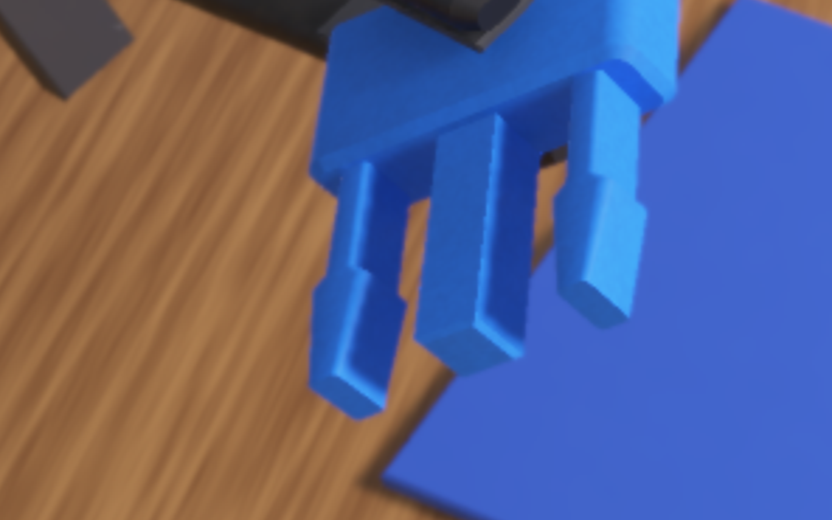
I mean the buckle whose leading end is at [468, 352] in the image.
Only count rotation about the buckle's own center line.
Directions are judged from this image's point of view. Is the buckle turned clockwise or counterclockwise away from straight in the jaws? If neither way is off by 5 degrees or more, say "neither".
Counterclockwise
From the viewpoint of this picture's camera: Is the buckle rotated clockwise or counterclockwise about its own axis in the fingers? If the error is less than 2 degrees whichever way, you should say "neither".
Counterclockwise
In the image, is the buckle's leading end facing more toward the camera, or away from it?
Toward
